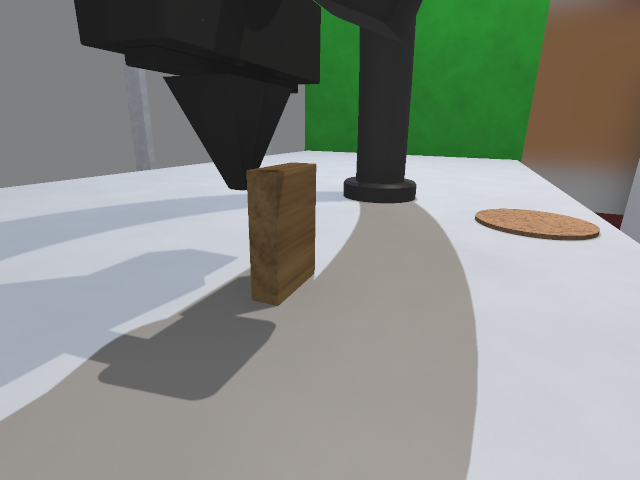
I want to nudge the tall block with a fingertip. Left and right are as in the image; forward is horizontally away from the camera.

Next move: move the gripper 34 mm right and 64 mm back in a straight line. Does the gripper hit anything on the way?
Yes
